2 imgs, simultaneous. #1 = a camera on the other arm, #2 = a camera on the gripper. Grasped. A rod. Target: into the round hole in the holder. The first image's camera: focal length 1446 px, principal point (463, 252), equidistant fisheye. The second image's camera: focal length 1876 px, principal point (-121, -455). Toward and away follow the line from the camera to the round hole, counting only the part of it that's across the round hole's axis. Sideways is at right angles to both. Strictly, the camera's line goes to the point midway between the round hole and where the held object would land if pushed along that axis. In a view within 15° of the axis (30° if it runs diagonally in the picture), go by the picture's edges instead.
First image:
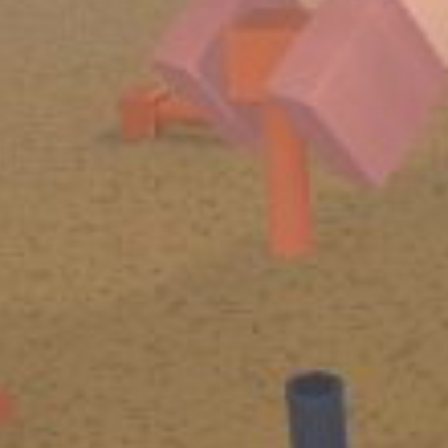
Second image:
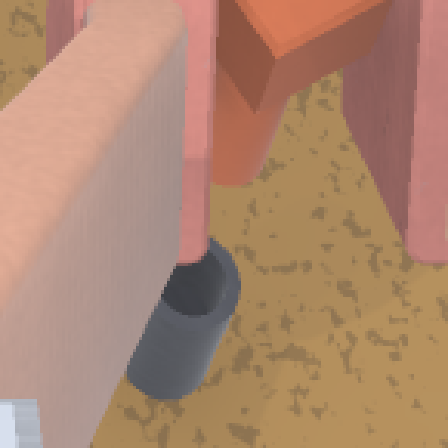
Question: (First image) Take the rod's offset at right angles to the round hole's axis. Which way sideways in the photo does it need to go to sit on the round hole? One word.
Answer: right
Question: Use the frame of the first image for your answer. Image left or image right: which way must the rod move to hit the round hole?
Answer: Image right
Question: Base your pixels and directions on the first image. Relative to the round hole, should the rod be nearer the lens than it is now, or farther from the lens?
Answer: Farther
